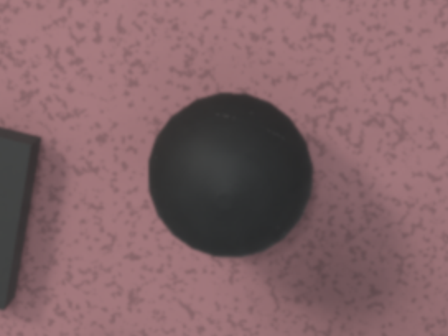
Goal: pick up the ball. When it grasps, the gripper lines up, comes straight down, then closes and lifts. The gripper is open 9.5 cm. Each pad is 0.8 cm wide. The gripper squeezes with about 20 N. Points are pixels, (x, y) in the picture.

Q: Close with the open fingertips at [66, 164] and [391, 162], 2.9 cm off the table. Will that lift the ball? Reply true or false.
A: true
